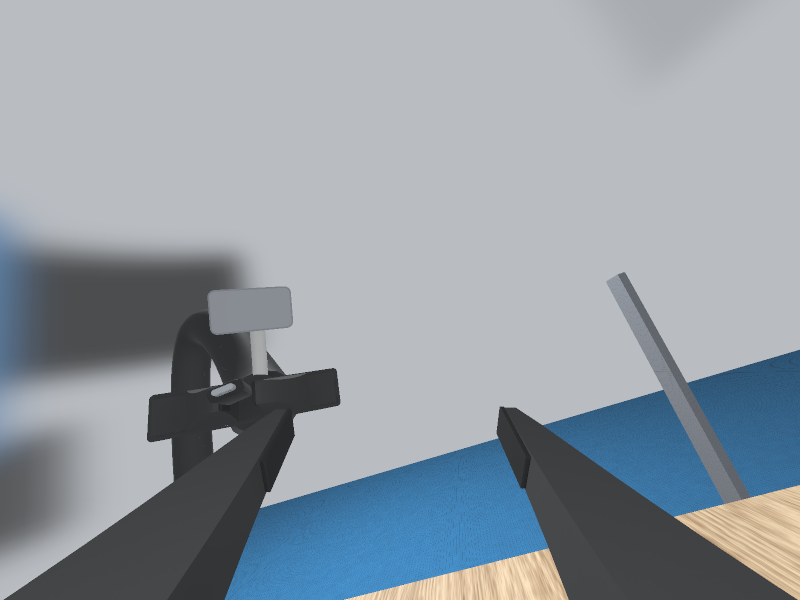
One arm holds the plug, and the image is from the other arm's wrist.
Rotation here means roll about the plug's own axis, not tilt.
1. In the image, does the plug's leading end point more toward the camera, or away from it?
toward
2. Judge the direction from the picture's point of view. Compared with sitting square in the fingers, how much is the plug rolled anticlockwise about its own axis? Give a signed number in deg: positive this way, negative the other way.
+16
